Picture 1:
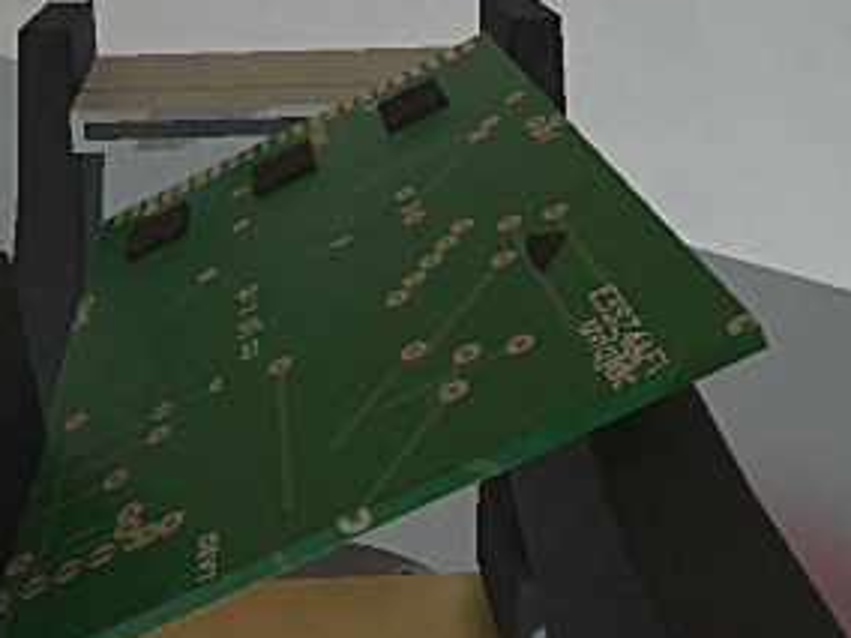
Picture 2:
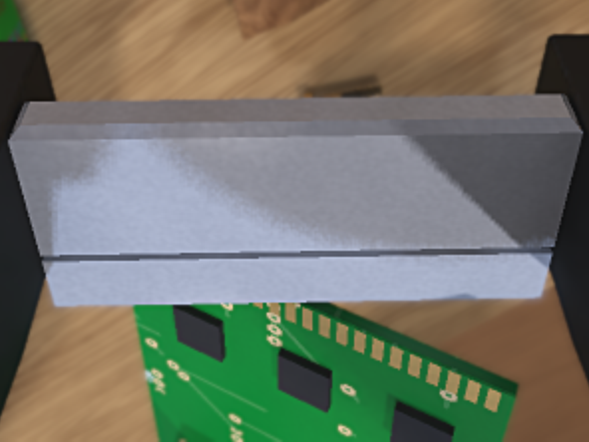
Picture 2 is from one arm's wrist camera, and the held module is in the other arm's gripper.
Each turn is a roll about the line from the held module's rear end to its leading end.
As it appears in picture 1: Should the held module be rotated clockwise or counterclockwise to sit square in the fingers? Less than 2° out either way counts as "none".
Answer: clockwise

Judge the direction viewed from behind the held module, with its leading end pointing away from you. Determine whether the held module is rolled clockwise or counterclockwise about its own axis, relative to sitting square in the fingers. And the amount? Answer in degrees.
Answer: counterclockwise, 26°
